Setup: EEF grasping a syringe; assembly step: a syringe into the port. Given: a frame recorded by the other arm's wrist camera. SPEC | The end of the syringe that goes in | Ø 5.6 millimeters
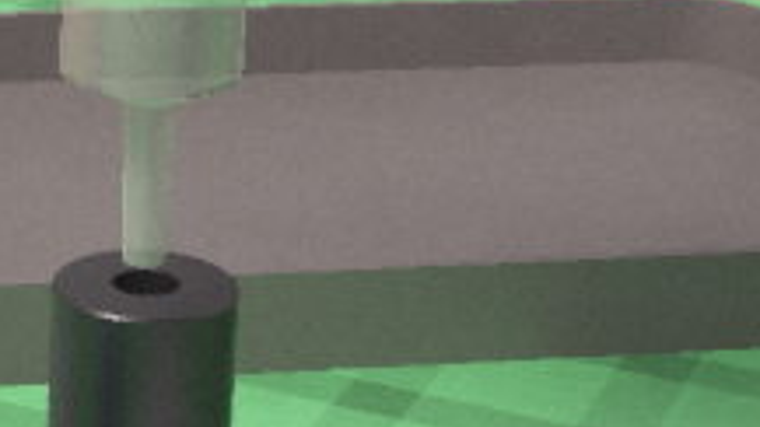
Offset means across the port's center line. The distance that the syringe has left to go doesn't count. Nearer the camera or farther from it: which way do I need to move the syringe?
Farther from it.
